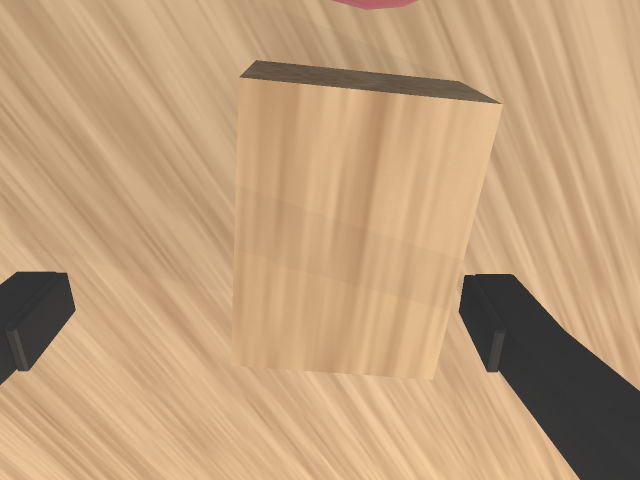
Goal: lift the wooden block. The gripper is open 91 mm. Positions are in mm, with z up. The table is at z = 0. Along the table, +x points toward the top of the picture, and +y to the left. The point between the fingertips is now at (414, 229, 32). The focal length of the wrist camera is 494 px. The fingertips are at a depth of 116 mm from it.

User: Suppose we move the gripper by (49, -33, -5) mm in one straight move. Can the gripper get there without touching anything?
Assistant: Yes.

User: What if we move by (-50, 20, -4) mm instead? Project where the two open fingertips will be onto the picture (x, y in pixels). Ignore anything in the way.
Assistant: (45, 437) and (366, 437)

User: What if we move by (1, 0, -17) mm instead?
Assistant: (100, 254) and (443, 257)

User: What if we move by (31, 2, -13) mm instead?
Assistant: (59, 147) and (454, 151)
